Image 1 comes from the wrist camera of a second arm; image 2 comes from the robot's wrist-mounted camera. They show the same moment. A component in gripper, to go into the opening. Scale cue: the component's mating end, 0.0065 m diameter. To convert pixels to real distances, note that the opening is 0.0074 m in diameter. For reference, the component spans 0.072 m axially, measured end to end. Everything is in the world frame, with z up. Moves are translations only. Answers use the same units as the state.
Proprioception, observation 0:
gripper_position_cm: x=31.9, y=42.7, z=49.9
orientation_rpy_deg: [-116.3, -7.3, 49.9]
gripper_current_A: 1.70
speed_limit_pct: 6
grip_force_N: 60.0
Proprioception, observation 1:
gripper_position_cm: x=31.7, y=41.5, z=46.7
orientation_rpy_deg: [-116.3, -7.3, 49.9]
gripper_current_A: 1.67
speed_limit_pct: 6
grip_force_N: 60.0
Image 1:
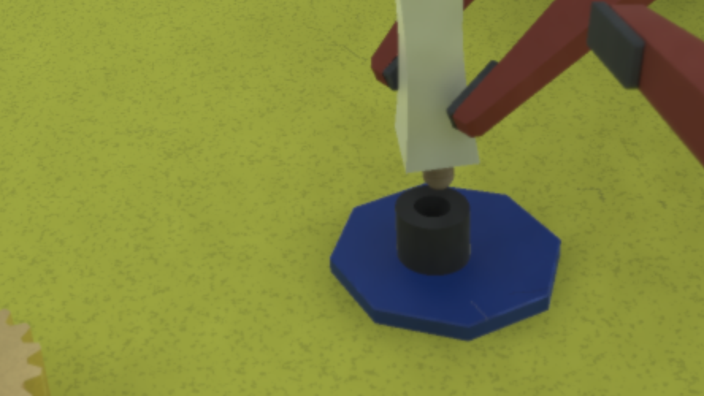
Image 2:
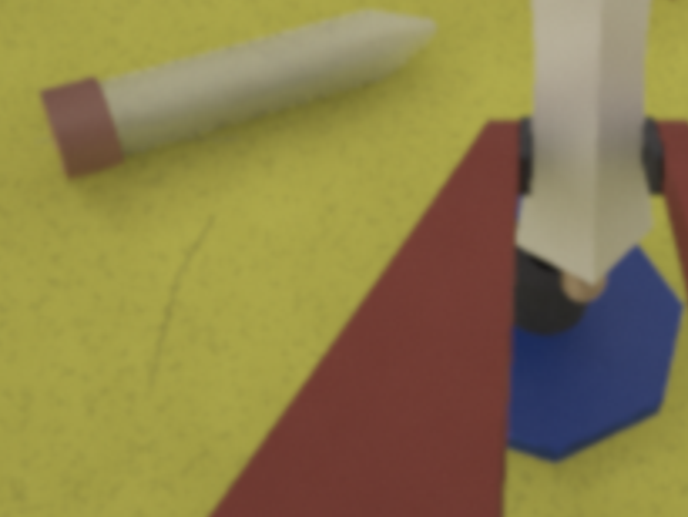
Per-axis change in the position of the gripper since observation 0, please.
x=-0.2, y=-1.2, z=-3.2
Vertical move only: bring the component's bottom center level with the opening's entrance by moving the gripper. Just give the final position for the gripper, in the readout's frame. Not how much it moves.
x=31.7, y=41.5, z=46.6
